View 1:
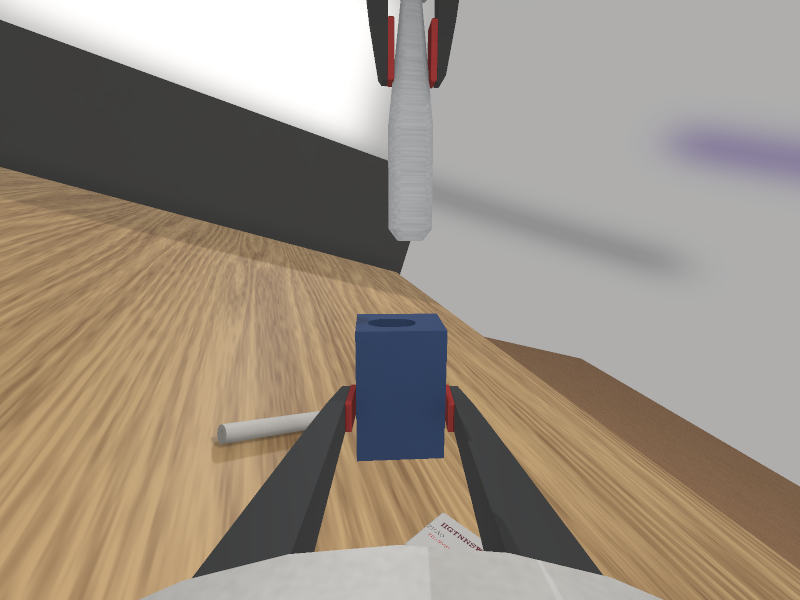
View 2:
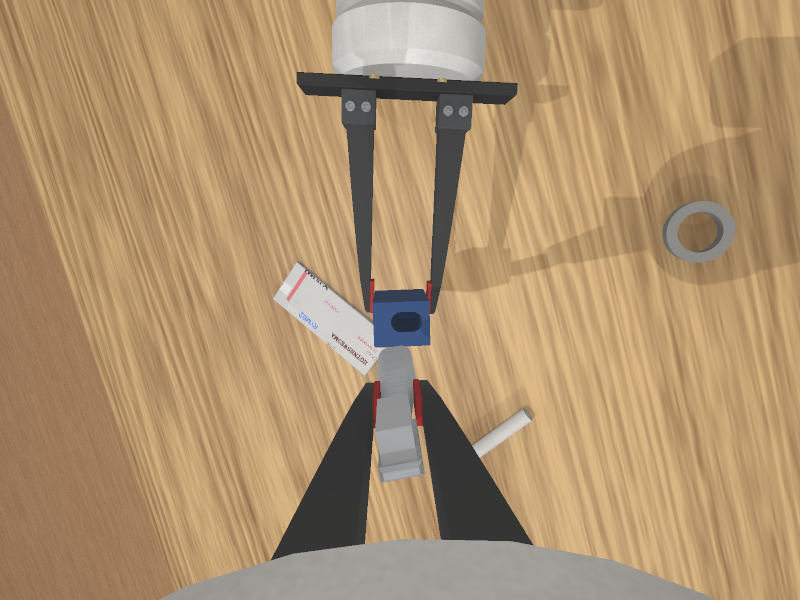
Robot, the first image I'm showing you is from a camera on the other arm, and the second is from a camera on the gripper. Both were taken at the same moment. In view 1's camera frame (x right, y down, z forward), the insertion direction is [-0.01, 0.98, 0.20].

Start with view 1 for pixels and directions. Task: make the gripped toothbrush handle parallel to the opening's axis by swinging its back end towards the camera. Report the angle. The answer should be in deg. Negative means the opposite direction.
0
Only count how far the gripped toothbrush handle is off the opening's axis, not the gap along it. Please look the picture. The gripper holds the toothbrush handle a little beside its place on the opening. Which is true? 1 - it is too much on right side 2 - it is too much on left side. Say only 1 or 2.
1
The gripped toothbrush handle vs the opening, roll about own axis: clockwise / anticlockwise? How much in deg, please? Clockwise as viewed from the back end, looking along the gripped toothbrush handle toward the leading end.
anticlockwise, 8°
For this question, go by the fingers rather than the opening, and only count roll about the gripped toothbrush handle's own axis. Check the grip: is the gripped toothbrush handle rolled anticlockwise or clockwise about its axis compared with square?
anticlockwise
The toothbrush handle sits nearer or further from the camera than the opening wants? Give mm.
Further, 10 mm.
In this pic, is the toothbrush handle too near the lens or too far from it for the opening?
Too far
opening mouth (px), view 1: (391, 322)
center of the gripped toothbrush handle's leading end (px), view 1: (410, 240)
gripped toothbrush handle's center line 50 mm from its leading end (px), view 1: (410, 88)
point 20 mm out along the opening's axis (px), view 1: (392, 264)
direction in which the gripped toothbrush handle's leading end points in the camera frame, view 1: [0.00, 0.98, 0.20]
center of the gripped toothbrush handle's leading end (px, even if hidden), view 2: (394, 354)
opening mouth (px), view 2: (406, 322)
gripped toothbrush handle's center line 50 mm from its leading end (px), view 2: (397, 394)
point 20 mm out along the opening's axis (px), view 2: (408, 330)
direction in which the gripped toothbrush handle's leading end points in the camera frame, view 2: [-0.05, -0.17, 0.98]
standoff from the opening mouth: 27 mm
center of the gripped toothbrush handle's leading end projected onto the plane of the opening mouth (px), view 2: (394, 339)
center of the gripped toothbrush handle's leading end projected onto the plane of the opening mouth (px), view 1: (409, 316)
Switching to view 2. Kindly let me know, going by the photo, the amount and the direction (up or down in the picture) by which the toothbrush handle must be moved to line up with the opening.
Up, 10 mm
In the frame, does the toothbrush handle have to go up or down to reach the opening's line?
It has to go up in the frame.
